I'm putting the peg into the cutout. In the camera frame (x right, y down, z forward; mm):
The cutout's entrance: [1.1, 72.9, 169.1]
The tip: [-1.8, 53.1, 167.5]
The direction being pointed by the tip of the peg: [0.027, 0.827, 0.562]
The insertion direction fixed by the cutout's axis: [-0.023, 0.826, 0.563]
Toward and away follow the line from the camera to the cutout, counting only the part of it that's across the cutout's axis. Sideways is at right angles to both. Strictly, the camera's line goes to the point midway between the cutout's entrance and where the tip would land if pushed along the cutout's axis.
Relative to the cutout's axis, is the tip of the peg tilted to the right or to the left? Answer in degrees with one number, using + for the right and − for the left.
2.9
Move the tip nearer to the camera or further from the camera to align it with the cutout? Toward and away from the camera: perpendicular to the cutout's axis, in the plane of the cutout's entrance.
nearer
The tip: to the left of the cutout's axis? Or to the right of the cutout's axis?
left
